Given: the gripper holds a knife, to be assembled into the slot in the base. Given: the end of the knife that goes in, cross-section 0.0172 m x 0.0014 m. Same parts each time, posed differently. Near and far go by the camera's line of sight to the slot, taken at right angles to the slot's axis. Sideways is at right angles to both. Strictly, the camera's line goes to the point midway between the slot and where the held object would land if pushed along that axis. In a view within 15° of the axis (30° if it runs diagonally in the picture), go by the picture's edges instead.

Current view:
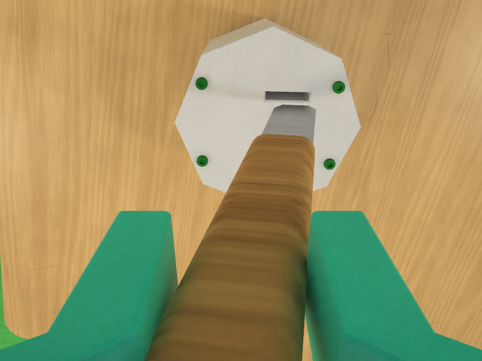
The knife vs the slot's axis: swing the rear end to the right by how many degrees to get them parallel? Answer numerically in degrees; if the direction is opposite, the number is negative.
11

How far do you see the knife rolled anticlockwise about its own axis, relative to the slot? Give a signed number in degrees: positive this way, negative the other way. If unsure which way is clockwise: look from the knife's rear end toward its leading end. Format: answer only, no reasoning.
2

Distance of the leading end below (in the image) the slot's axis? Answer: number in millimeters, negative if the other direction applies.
3

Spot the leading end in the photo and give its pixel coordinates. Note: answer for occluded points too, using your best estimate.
(296, 105)

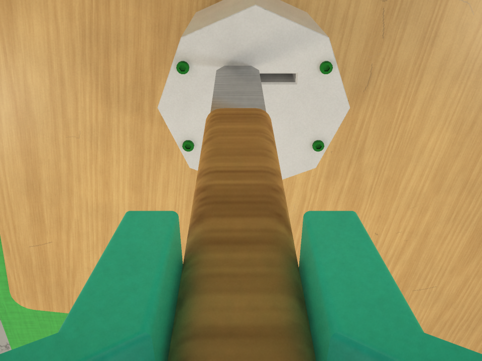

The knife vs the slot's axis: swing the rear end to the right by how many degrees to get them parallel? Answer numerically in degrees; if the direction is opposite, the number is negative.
-1

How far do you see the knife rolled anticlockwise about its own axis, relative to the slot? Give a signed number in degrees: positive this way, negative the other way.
0

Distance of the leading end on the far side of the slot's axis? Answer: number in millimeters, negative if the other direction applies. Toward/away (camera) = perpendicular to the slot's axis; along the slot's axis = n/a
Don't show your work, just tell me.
-7

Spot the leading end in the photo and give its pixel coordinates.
(237, 66)

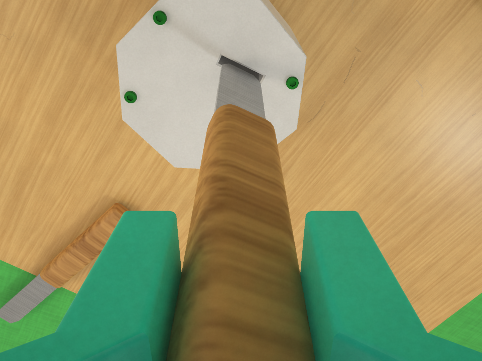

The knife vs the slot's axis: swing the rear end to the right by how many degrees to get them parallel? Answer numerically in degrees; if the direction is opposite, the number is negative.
0

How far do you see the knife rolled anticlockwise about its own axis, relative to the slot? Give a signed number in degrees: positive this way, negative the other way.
0

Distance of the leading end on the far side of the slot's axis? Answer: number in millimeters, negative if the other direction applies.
0

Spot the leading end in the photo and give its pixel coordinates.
(240, 70)

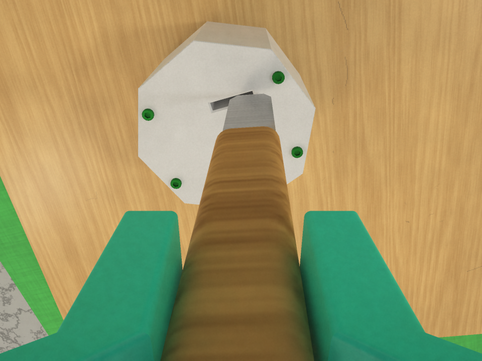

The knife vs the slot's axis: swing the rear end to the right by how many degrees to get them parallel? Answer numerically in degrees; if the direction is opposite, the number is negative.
1

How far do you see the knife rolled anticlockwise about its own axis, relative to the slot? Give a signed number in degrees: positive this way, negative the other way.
-12

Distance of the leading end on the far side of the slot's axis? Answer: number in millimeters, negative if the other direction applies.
-4

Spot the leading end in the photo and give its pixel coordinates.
(250, 95)

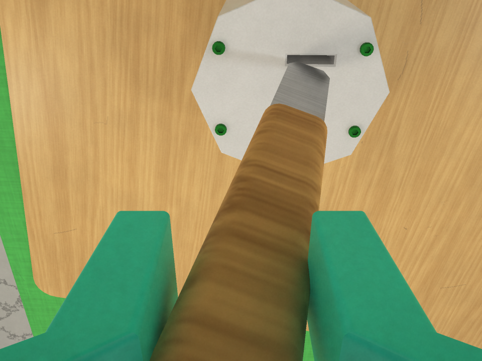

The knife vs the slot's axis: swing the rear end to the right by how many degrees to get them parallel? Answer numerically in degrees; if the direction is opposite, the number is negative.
10

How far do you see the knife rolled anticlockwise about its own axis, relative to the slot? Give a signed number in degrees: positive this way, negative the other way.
-17

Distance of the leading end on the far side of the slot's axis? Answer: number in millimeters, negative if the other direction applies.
2

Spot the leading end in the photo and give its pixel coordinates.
(310, 66)

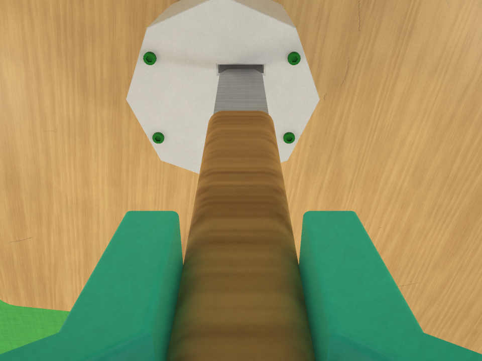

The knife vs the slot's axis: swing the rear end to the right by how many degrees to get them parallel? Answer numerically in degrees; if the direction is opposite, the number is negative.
0

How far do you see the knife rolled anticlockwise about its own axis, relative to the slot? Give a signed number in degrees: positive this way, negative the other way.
0

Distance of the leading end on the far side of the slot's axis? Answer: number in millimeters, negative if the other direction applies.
0

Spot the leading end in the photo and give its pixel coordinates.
(240, 70)

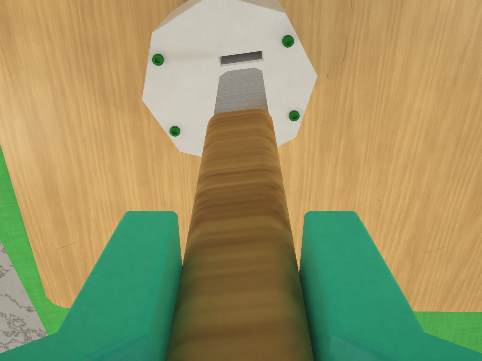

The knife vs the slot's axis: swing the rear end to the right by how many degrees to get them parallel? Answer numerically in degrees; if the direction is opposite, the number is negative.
0

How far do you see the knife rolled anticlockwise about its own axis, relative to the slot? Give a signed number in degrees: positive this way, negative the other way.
0

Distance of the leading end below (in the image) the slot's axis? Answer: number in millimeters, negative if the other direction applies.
0

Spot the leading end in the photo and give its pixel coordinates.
(240, 70)

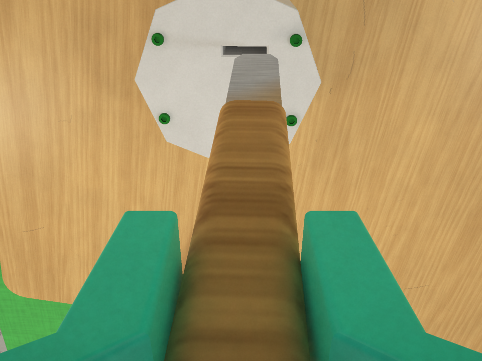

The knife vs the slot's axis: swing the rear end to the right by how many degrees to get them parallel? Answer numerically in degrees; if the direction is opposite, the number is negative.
0

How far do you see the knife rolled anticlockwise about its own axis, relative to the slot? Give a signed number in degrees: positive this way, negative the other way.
0

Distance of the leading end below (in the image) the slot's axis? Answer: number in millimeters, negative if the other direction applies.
-1

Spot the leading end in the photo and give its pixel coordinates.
(256, 54)
